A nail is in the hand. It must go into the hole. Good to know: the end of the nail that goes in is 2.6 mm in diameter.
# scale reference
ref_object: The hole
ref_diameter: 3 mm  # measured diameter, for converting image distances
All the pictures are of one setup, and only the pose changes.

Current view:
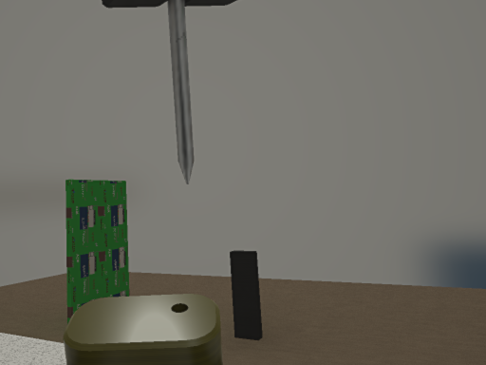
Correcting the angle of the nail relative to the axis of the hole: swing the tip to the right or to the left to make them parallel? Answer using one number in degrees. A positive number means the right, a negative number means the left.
0

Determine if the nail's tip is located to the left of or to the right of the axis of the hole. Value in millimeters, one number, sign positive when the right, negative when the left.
2.8

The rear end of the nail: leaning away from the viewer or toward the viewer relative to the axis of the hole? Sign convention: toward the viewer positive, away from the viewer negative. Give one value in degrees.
0

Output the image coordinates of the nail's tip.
(187, 184)

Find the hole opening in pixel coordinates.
(179, 308)

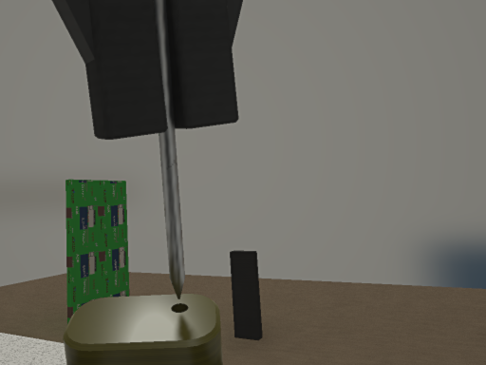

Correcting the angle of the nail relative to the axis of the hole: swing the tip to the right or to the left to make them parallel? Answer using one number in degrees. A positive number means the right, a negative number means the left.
0

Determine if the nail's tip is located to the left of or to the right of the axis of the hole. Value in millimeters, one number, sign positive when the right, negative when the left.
0.0

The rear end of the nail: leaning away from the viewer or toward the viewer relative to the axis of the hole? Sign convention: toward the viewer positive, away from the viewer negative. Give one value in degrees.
0

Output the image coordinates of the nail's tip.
(179, 298)

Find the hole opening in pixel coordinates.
(179, 308)

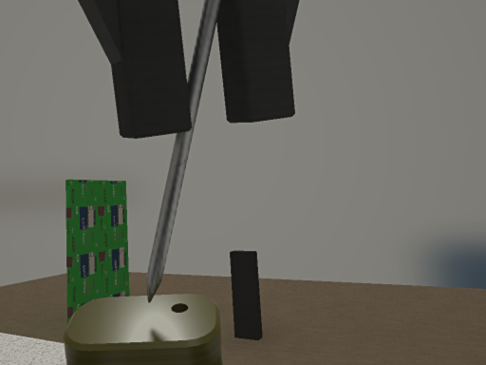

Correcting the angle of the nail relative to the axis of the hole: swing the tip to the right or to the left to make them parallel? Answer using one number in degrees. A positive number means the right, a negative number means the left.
16

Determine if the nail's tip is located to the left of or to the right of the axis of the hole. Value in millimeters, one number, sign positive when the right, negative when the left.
-5.0

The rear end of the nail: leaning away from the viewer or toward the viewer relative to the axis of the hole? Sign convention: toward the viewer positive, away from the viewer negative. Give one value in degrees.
-6

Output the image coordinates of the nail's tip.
(149, 302)

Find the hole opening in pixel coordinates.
(179, 308)

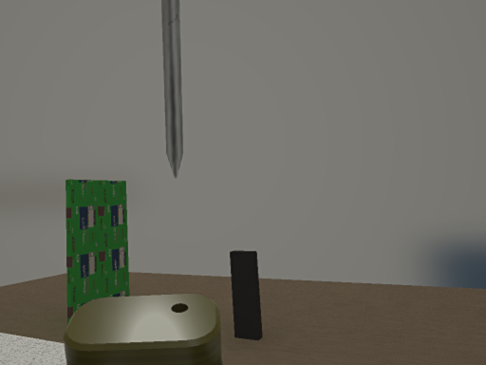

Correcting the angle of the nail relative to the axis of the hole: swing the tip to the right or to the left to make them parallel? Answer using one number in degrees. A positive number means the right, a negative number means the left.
2

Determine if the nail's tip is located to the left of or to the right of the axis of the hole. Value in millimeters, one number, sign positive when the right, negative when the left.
0.9

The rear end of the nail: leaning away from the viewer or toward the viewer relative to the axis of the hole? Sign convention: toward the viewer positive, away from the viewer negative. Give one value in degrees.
2

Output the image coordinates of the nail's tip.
(175, 177)

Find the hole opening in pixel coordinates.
(179, 308)

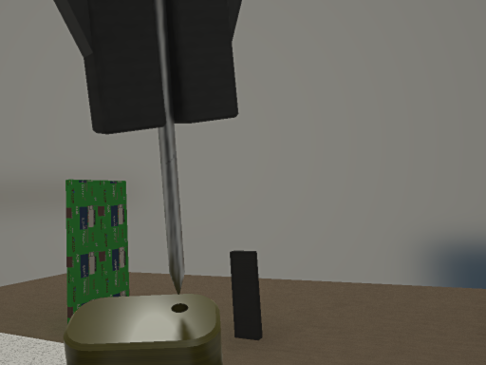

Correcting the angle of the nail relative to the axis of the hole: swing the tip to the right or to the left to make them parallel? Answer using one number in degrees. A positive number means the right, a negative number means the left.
0

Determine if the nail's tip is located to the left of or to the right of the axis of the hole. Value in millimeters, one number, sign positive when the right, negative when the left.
0.0

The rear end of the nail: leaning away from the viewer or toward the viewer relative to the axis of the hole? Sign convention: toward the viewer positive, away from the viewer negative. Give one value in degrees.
0

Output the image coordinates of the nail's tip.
(178, 293)

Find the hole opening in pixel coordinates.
(179, 308)

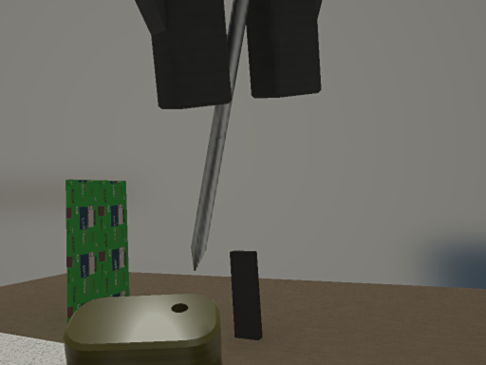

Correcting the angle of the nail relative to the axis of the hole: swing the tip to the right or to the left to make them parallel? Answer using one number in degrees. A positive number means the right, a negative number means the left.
13

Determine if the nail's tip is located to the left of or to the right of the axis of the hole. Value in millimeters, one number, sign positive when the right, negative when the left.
3.0

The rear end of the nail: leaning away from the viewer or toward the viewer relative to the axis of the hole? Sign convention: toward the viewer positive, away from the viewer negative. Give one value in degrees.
-2

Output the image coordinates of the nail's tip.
(194, 270)

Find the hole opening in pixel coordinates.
(179, 308)
